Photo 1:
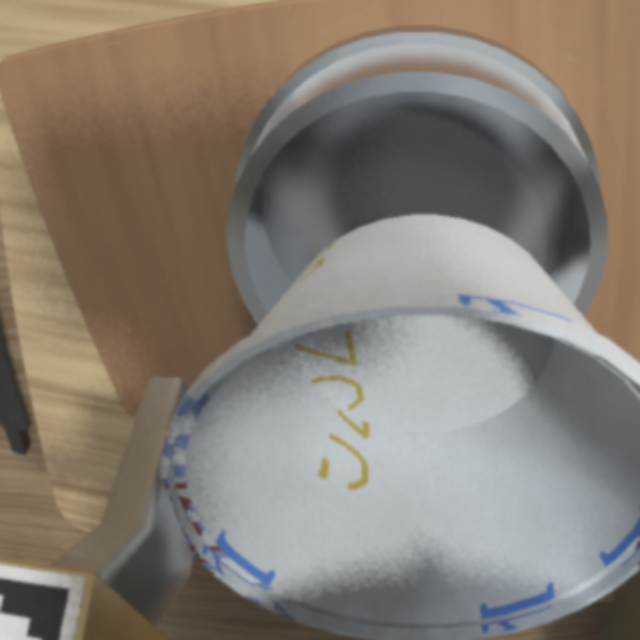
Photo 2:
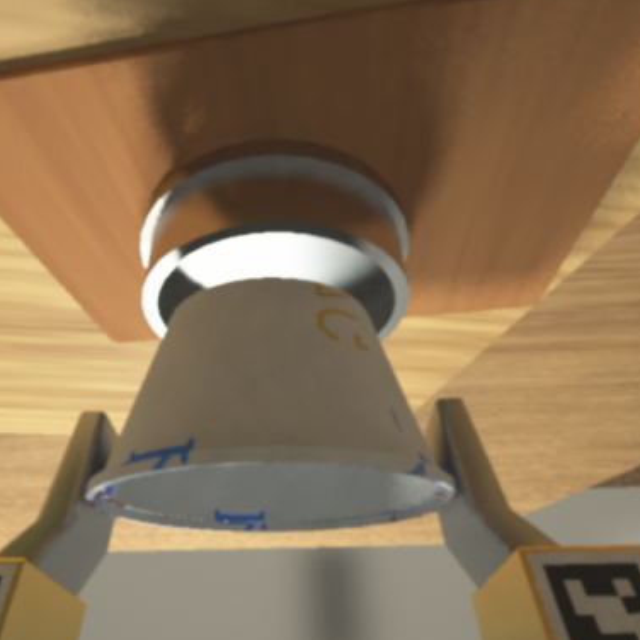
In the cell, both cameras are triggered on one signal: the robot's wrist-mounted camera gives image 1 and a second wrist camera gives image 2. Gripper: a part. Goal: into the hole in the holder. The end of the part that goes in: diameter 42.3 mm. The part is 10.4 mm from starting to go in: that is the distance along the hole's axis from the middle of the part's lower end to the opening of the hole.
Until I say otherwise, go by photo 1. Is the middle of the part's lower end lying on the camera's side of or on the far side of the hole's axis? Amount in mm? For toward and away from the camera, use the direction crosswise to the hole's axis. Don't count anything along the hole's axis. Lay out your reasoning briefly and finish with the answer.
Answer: Photo 1: leading end at (423, 336), hole at (417, 257)
Photo 2: leading end at (270, 337), hole at (275, 315)
Let g be the gap along the axis, d the offset away from photo 1's camera, and s the offset to the right in photo 1
s ≈ 1.1 mm
In photo 1 it looks 12.0 mm out along the axis: 0.53 g + 0.85 d - 0.01 s = 12.0
In photo 2 it looks 4.5 mm out along the axis: 0.84 g - 0.54 d + 0.02 s = 4.5
Solving: g = 10.3 mm, d = 7.7 mm
Final answer: Far side, 7.7 mm

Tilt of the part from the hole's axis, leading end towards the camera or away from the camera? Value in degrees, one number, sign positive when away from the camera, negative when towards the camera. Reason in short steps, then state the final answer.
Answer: If it were straight, the part would be seen about 38° from end-on
It's seen about 38° from end-on
Its rear end leans 38 - 38 = 0°
Final answer: 0

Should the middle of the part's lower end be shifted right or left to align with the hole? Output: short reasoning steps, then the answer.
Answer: Leading end at (423, 336), hole at (417, 257)
Gap along the axis ≈ 10.4 mm
Pushed straight in, it lands at (423, 297)
Its miss has a component of 6.5 px right
Scale that way ≈ 6.18 px/mm
Offset = 6.5 / 6.18 = 1.1 mm
Final answer: Left

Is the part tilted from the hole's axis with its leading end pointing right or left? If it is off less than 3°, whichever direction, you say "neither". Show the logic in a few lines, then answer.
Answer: Leading end at (423, 336)
30 mm back along its center line: (424, 488)
If it were straight, that would be at (424, 488)
The difference has a component of 0.8 px right
At about 8.19 px/mm, that's 0.8 / 8.19 = 0.1 mm
Its rear end leans asin(0.1 / 30) = 0° that way
Final answer: neither
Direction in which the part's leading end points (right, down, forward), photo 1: [-0.01, -0.59, 0.81]
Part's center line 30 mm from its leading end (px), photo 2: (271, 479)
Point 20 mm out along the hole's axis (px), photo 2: (277, 393)
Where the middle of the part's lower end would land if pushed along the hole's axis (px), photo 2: (269, 296)
